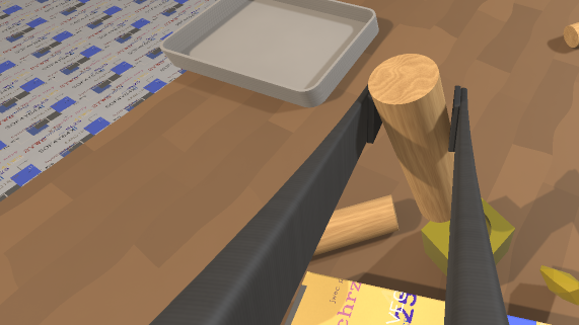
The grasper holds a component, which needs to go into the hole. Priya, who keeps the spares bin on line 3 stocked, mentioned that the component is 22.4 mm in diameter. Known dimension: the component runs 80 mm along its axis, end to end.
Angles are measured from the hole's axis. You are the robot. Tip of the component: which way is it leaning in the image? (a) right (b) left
a

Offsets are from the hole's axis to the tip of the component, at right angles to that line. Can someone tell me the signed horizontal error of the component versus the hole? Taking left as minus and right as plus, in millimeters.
-14.6 mm

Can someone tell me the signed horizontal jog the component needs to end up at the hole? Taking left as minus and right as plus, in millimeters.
+14.6 mm

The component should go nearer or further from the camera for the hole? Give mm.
Further, 2.8 mm.

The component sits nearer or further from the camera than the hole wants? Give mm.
Nearer, 2.8 mm.

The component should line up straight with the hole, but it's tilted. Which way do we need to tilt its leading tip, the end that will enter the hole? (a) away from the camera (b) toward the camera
a

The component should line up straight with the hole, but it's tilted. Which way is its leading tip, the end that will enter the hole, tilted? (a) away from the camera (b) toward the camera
b

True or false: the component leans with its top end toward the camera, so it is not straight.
False
